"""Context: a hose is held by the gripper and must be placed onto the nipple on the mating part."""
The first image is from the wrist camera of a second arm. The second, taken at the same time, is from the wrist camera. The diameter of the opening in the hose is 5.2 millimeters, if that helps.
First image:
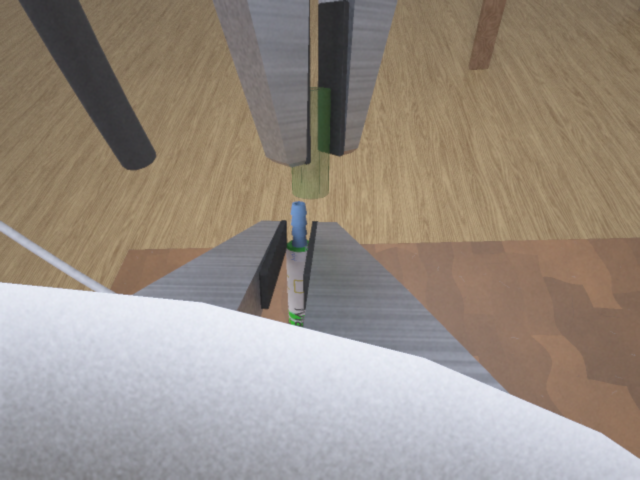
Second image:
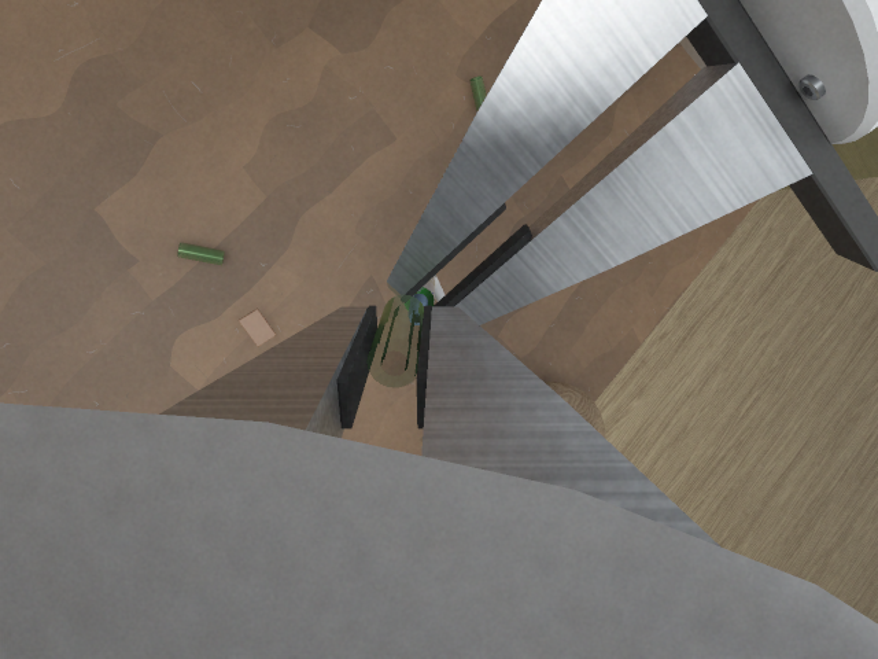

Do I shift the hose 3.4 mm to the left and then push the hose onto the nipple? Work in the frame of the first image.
Yes. It's already straight, so go ahead.
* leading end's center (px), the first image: [310, 193]
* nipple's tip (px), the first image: [298, 203]
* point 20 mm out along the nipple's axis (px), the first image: [297, 132]
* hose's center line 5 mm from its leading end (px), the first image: [310, 176]
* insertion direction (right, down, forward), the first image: [-0.01, 0.88, 0.47]
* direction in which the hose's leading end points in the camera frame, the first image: [-0.01, 0.88, 0.47]
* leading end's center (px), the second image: [404, 314]
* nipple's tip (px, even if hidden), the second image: [416, 318]
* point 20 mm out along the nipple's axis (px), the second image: [412, 351]
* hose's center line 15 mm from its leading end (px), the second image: [399, 338]
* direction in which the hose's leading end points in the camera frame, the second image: [-0.01, -0.37, 0.93]
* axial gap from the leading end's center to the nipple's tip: 3.0 mm
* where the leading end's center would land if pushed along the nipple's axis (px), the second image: [405, 310]
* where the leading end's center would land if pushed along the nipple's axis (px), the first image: [310, 203]

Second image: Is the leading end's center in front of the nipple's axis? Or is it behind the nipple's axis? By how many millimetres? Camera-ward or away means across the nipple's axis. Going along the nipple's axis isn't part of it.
1.5 mm in front

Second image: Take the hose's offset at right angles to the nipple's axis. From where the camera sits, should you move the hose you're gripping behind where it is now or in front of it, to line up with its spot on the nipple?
Behind

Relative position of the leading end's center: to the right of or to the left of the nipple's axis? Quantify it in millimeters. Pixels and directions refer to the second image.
3.1 mm left
